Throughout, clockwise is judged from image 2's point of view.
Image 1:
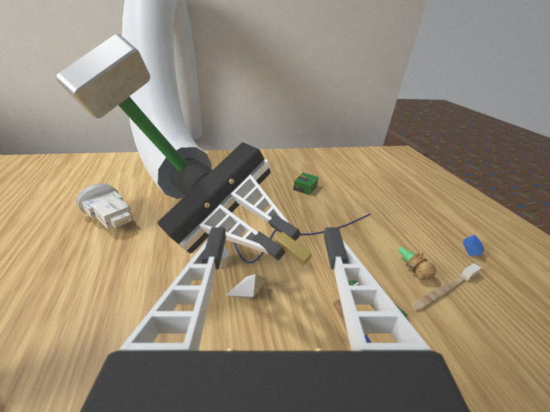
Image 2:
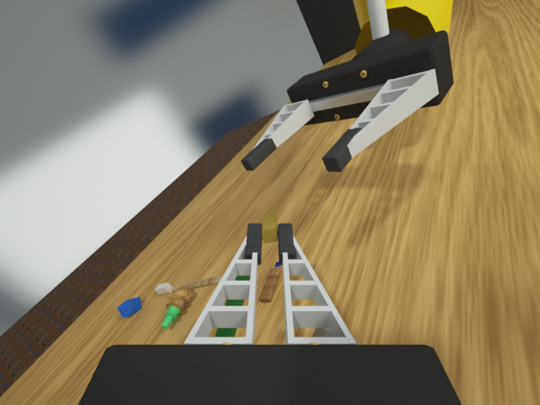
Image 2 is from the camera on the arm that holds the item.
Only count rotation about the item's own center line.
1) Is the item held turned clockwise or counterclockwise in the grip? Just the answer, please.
counterclockwise
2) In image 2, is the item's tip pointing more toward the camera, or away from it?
away
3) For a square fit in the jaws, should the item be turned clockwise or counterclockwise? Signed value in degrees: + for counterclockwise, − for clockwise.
-13
